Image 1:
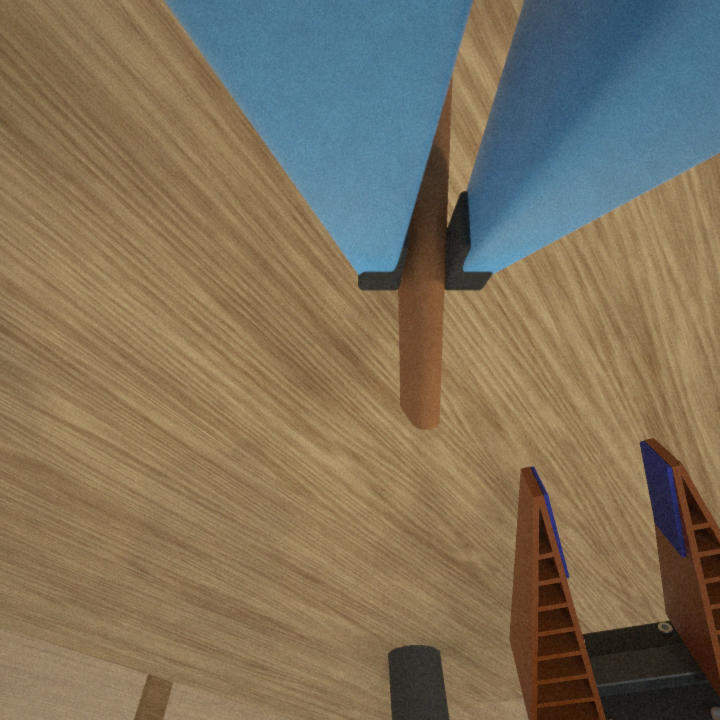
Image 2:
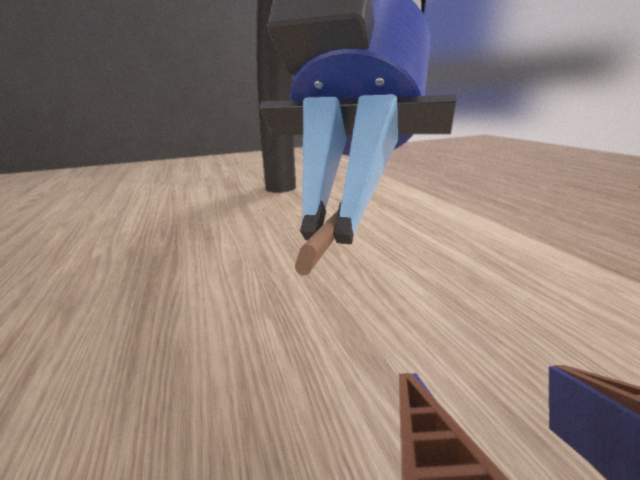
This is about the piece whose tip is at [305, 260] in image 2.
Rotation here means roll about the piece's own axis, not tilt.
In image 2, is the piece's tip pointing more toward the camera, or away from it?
Toward

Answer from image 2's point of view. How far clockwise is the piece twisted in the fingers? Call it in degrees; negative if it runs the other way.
18

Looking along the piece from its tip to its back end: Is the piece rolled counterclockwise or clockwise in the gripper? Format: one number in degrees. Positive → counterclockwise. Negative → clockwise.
-18

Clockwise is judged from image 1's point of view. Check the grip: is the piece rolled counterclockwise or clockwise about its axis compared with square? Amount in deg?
Counterclockwise, 18°

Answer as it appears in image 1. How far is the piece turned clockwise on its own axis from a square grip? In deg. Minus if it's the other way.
-18
